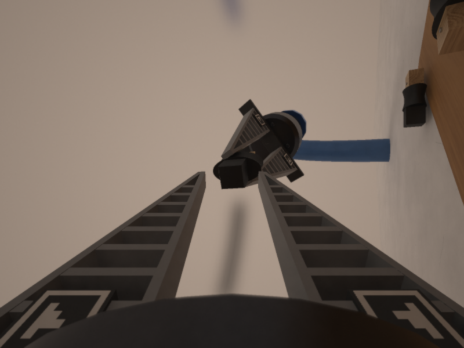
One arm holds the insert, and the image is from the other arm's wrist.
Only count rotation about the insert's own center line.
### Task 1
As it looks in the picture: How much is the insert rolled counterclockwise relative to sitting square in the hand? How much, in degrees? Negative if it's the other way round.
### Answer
-30.4
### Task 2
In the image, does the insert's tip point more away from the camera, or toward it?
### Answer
toward
